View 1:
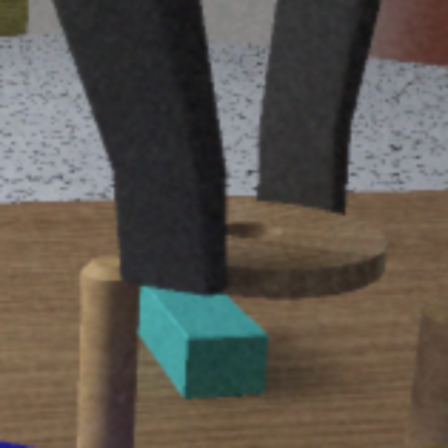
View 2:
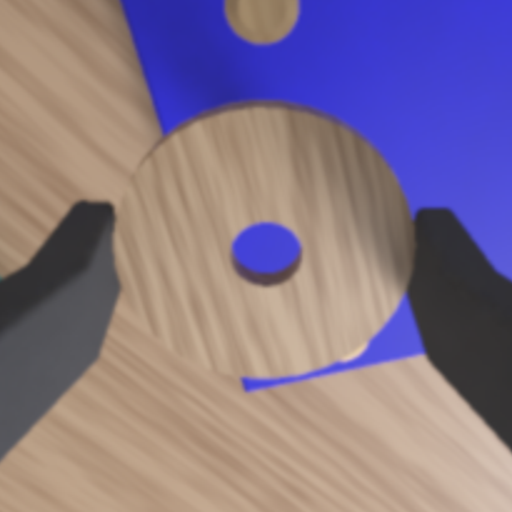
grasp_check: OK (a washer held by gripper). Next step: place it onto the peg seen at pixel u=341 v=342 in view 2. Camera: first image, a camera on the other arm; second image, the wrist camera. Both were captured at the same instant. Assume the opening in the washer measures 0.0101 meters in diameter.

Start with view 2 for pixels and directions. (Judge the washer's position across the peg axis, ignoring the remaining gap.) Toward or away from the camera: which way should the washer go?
Away from the camera
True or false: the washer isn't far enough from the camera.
True
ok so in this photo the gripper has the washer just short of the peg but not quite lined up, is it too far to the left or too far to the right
too far to the left
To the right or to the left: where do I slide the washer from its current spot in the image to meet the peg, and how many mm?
To the right, 9.7 mm
